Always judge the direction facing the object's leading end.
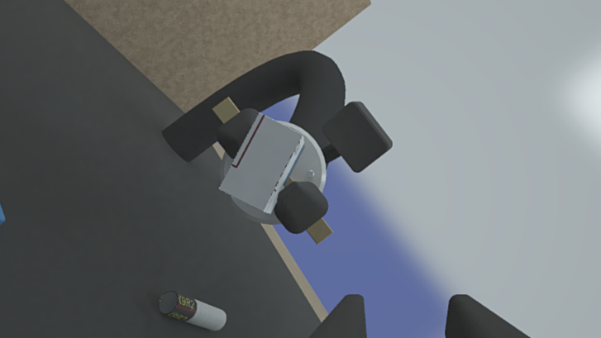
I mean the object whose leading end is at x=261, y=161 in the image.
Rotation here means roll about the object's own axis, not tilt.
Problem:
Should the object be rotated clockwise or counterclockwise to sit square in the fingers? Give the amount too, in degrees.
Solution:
clockwise, 25 degrees
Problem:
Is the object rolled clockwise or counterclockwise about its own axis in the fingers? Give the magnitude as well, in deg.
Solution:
counterclockwise, 25 degrees
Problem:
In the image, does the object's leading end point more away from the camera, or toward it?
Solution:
toward
